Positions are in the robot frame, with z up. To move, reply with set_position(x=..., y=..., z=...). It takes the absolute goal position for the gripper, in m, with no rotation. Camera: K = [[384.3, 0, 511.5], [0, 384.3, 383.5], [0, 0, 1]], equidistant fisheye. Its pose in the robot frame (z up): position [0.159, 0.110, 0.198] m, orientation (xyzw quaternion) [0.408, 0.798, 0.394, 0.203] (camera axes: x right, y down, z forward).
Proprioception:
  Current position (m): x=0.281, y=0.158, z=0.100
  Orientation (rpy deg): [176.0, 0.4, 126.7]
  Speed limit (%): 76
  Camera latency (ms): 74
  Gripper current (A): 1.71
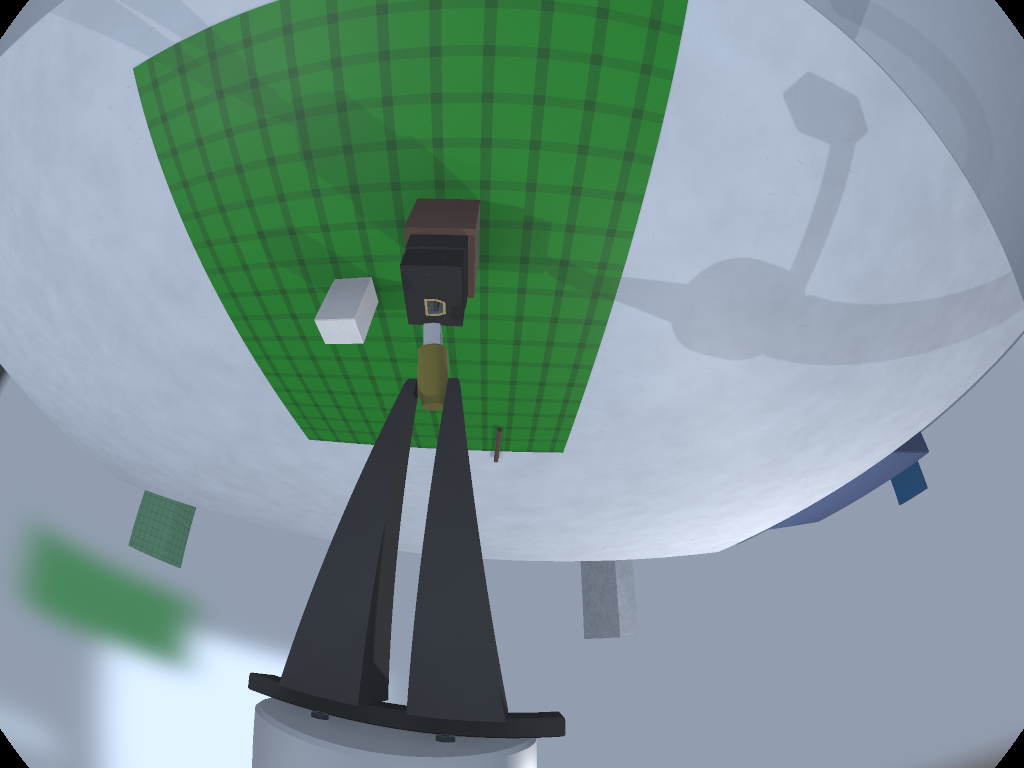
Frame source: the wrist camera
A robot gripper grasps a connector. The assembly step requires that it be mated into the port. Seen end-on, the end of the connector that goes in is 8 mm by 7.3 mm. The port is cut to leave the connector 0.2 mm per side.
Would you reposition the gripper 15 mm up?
set_position(x=0.281, y=0.158, z=0.115)

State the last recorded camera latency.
74 ms
